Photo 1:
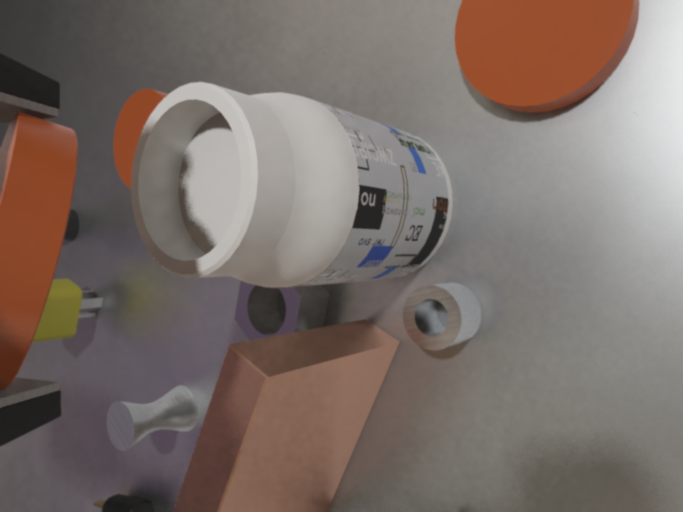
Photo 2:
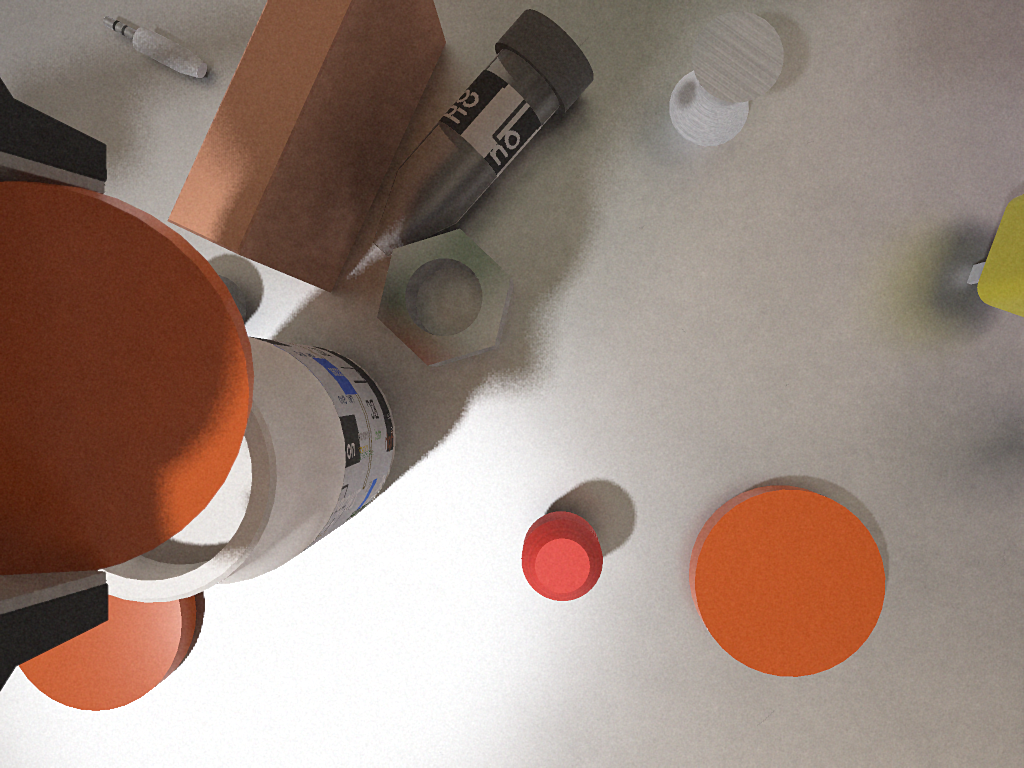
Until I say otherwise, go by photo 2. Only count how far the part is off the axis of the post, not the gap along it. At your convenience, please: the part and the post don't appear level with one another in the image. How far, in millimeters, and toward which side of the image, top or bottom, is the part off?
Toward the top, 20.0 mm
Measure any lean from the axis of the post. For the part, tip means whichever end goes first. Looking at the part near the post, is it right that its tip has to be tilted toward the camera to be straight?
Yes
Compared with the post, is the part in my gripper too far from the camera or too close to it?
It's too close to the camera.
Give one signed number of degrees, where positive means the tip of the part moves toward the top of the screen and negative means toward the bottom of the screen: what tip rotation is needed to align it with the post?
-15
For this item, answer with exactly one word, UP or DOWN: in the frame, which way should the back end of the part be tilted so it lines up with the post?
UP
